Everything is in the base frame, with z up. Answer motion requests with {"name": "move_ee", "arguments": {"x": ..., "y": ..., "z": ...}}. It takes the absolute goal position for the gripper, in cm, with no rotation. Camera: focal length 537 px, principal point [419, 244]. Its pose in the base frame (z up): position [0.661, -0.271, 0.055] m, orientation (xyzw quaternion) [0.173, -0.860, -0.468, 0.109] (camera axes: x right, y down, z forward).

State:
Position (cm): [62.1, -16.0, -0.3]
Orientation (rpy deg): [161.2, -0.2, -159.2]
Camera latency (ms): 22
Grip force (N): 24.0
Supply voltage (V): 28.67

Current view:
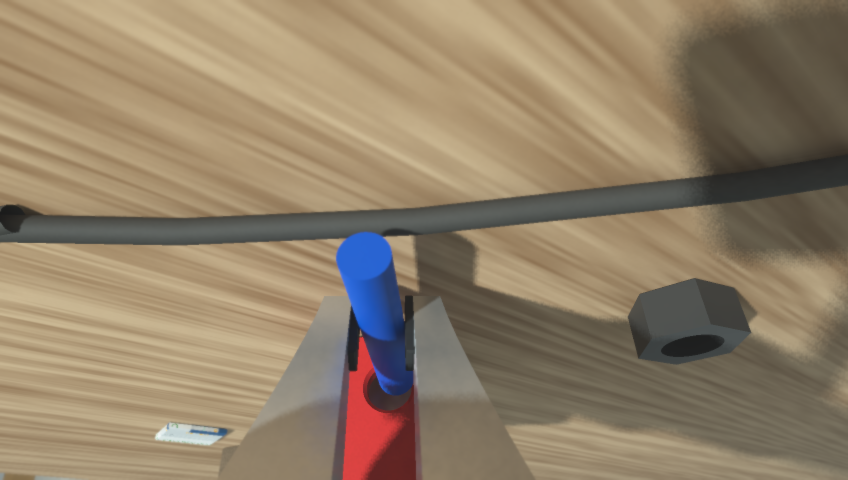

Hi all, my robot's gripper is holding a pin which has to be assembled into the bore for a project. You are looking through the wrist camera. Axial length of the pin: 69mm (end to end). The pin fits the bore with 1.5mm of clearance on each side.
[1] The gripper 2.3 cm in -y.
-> {"name": "move_ee", "arguments": {"x": 62.1, "y": -18.3, "z": -0.3}}
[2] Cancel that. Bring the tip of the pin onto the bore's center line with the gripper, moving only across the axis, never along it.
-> {"name": "move_ee", "arguments": {"x": 62.3, "y": -15.9, "z": -0.1}}
